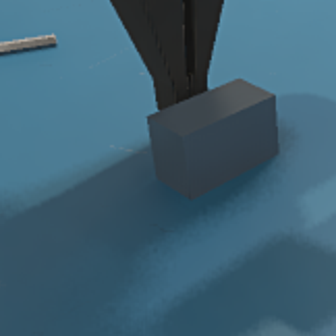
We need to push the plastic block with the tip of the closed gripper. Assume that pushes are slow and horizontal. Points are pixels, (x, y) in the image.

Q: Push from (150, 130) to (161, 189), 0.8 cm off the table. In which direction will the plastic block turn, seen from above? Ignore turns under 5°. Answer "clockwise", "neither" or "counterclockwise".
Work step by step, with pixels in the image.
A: In the image, it goes mostly down.
The center of mass is at (216, 136). Projected to the push's height, it's at (217, 149).
The push's line passes left of the center of mass.
Pushing down, left of the center of mass, turns it counterclockwise.
Answer: counterclockwise
